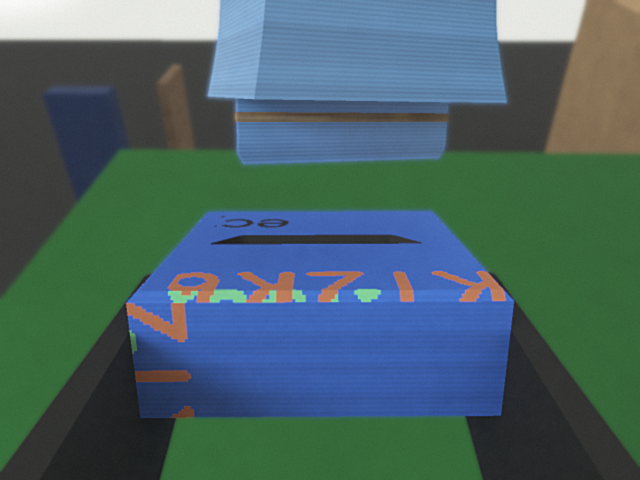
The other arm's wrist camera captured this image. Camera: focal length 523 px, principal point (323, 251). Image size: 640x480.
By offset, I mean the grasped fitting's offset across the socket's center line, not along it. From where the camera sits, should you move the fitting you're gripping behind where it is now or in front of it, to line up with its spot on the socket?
Behind
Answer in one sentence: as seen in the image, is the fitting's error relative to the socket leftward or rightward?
Its error is rightward.
